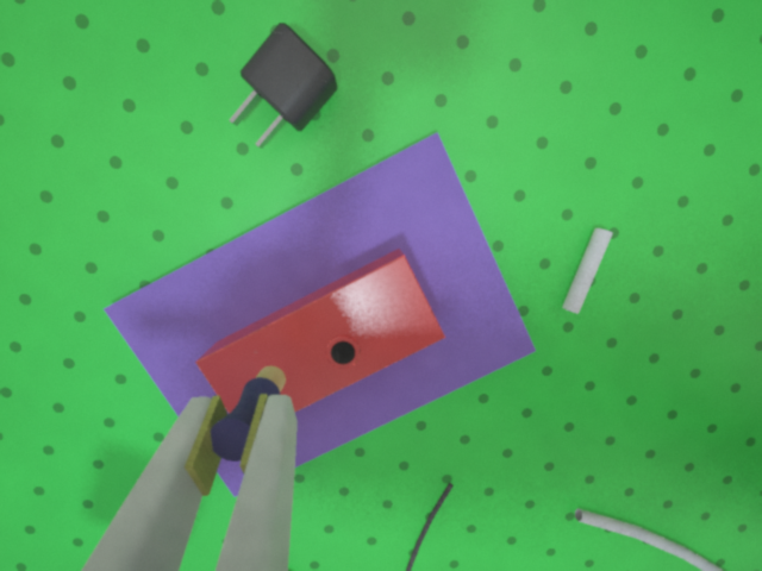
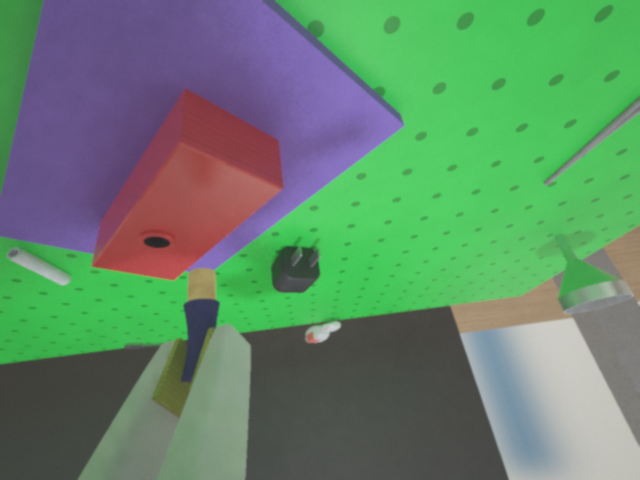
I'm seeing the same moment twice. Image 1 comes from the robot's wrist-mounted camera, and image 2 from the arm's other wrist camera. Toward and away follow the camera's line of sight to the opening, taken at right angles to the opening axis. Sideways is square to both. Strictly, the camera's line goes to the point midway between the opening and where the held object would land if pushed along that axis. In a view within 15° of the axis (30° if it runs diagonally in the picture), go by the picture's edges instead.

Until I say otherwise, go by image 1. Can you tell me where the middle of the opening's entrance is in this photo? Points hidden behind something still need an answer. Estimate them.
(343, 352)

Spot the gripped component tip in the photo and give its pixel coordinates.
(272, 378)

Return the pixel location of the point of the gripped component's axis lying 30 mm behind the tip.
(240, 428)

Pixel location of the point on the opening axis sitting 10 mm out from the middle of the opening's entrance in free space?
(341, 363)

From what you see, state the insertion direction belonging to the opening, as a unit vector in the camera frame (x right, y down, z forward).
[-0.04, -0.20, 0.98]

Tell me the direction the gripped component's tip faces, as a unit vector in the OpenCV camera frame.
[0.01, -0.20, 0.98]

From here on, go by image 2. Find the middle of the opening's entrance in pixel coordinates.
(157, 242)

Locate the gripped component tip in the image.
(201, 273)

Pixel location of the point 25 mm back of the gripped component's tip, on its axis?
(201, 344)

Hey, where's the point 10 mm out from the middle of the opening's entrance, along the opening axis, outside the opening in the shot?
(154, 264)

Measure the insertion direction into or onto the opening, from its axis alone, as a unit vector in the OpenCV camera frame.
[-0.14, -0.87, 0.48]

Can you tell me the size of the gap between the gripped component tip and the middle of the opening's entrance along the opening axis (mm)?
20 mm

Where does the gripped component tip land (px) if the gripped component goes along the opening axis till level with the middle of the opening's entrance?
(203, 225)

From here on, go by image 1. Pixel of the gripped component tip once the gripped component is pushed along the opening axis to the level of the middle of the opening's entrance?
(284, 355)

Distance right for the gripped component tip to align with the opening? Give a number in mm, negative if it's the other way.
21

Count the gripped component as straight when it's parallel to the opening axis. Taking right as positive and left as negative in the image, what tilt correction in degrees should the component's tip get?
-2°

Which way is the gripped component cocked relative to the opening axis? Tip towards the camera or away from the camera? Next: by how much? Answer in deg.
towards, 1°

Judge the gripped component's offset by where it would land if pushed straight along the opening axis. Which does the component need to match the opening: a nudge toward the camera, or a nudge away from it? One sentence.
It needs a nudge toward the camera.

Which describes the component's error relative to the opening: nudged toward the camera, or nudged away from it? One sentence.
It's nudged away from the camera.

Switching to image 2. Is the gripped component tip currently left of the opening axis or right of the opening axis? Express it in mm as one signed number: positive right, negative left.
16
